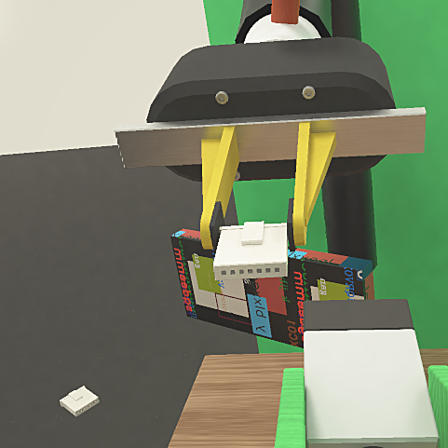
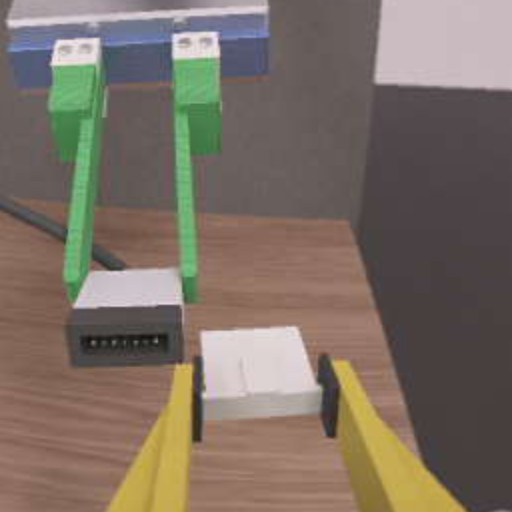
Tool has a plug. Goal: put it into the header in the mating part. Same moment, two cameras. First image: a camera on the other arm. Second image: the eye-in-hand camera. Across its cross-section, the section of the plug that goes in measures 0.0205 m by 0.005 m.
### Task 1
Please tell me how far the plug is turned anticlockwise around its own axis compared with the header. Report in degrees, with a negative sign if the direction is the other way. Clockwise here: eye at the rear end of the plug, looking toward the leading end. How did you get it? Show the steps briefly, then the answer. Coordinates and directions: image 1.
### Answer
Across its leading end, its midline runs from x=213, y=273 to x=286, y=269
Matched to the header, that would run from x=213, y=272 to x=286, y=270
So it's rolled about 2° clockwise
Final answer: -2
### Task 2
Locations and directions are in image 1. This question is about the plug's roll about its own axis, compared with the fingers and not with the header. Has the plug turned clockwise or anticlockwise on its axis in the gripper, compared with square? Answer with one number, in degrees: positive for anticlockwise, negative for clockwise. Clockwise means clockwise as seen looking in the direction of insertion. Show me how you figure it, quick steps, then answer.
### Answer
Across its leading end, its midline runs from x=213, y=273 to x=286, y=269
Square in the fingers, that would run from x=214, y=273 to x=286, y=269
So it's rolled about 1° anticlockwise
Final answer: 1
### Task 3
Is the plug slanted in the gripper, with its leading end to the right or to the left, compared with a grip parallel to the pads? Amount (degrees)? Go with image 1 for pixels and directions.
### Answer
3° right
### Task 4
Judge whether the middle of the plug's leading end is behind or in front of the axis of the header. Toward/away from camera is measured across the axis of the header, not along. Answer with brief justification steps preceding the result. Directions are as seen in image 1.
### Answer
Image 1: leading end at x=250, y=271, header at x=354, y=314
Image 2: leading end at x=249, y=338, header at x=124, y=345
Let g be the gap along the axis, d the offset away from image 1's camera, and s the offset to the right in image 1
s ≈ -28.3 mm
In image 1 it looks 14.9 mm out along the axis: 0.71 g - 0.7 d - 0.09 s = 14.9
In image 2 it looks -6.5 mm out along the axis: 0.42 g + 0.87 d + 0.25 s = -6.5
Solving: g = 12.2 mm, d = -5.2 mm
Final answer: in front
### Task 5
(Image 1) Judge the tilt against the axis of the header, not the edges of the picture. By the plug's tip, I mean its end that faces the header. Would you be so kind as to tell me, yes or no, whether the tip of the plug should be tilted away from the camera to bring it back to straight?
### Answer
Yes
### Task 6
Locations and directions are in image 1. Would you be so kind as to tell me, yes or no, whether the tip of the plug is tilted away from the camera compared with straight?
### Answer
No
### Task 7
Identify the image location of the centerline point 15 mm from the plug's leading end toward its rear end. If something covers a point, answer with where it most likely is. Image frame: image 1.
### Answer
x=253, y=245
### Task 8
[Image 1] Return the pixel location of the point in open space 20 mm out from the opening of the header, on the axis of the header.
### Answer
x=348, y=266
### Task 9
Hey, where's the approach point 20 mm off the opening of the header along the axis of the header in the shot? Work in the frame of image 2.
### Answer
x=116, y=383
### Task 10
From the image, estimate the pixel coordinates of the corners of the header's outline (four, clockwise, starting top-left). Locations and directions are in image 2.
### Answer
x=79, y=335, x=168, y=333, x=169, y=353, x=81, y=355
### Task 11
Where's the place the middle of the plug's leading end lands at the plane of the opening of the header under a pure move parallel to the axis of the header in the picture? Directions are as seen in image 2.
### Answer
x=244, y=317
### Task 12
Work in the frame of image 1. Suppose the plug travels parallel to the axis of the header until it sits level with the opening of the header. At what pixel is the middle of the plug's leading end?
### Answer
x=247, y=301
